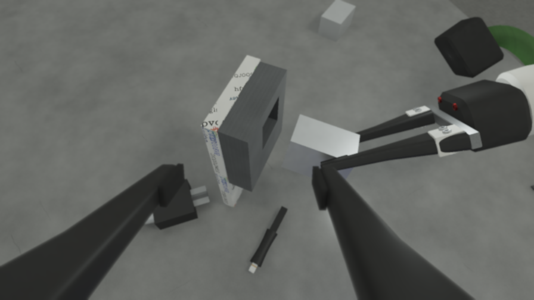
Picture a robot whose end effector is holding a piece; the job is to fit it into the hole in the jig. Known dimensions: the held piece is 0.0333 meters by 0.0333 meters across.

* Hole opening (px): (270, 123)
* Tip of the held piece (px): (290, 140)
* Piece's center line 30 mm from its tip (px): (324, 152)
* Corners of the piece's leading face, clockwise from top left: (300, 114), (290, 140), (281, 166), (290, 140)
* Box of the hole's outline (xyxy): [262, 95, 279, 150]
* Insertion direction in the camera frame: [-0.92, -0.34, 0.19]
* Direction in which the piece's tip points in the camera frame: [-0.94, -0.34, 0.06]
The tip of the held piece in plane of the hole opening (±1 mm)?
No
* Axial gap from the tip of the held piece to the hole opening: 20 mm
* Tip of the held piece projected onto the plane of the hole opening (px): (268, 132)
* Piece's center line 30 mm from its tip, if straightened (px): (324, 152)
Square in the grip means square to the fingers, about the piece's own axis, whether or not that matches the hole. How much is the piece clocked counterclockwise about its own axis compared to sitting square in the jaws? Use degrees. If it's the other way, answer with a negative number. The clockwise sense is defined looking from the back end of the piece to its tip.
27.9
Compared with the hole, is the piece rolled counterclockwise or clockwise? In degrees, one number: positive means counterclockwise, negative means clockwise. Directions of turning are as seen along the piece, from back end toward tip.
-12.6
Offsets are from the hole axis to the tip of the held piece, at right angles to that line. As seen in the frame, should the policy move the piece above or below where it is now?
Above
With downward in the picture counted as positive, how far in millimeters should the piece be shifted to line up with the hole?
-8 mm
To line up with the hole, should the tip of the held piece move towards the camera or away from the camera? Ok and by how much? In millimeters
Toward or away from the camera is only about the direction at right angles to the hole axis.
Can't tell exactly from this view: probably between 10 mm towards and 7 mm away. I'd look again from closer, or from another side.
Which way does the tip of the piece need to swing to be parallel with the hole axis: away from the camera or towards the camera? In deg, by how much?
Away, 7.5°
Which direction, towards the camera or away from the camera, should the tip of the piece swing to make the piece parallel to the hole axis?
Away
